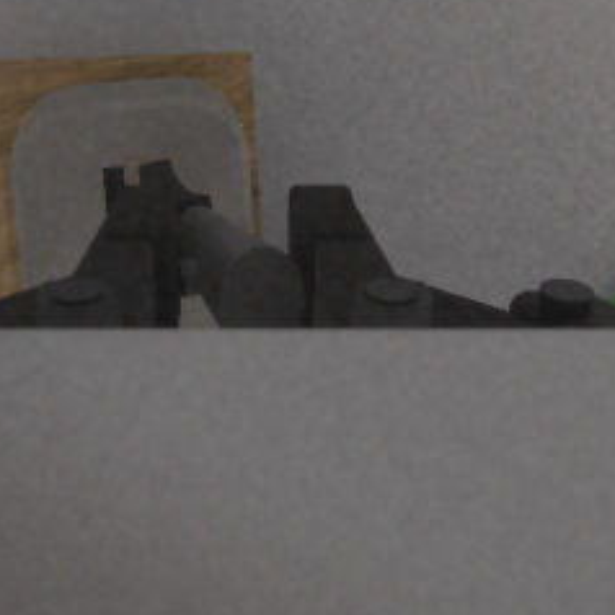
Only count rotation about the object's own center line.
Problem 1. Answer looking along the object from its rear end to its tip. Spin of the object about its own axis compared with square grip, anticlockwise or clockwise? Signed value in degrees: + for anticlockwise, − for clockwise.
7
